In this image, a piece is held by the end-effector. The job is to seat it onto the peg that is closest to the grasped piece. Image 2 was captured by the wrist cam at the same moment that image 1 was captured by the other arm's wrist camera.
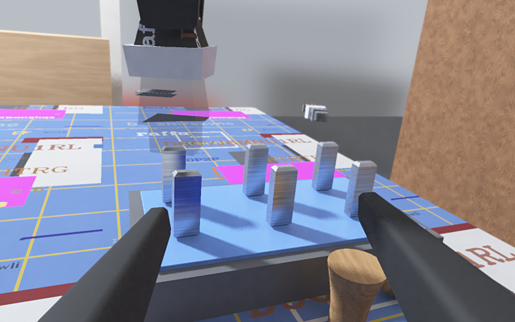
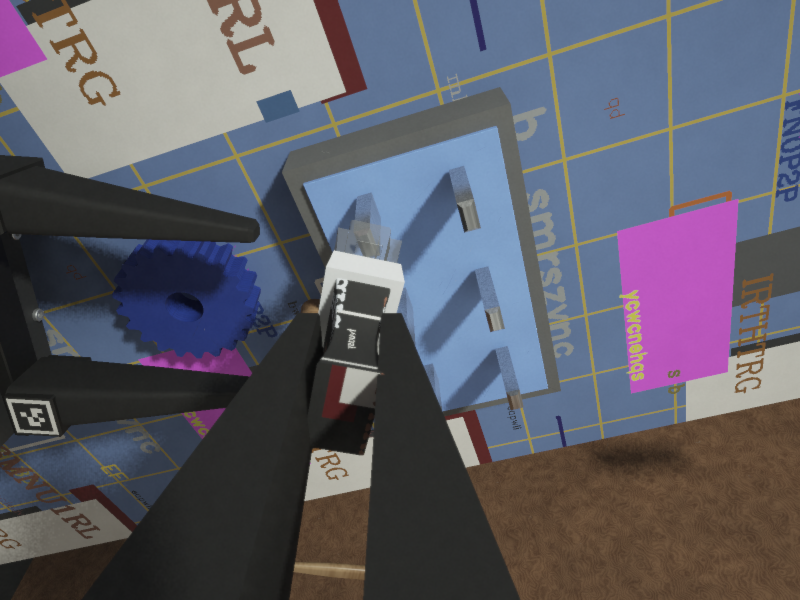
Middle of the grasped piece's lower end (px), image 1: (176, 149)
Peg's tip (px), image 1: (187, 170)
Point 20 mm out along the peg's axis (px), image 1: (188, 121)
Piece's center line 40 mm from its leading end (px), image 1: (172, 40)
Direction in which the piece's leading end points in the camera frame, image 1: [-0.04, 0.94, 0.35]
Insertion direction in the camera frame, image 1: [-0.08, 0.95, 0.31]
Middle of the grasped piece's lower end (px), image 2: (366, 248)
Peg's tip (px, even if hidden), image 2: (366, 246)
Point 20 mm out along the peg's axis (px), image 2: (364, 281)
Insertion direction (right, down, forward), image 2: [-0.02, -0.59, 0.81]
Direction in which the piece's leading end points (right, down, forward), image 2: [0.02, -0.55, 0.84]
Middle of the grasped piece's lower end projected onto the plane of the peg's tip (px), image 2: (366, 234)
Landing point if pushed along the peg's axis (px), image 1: (176, 170)
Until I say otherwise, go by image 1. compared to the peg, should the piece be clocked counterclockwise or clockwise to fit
counterclockwise
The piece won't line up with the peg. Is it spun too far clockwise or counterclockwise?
It's spun 29° too far clockwise.
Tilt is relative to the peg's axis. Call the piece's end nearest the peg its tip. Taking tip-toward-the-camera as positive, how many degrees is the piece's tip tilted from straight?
-2 degrees
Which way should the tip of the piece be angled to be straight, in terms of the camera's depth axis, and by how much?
Toward the camera, 2°
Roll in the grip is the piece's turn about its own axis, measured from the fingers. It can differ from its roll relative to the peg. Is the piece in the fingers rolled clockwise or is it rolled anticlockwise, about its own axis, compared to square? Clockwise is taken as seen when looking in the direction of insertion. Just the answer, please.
Clockwise
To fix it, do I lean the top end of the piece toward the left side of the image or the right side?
Right side
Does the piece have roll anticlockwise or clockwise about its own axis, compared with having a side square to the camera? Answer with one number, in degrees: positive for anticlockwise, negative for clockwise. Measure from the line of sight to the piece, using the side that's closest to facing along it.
-21
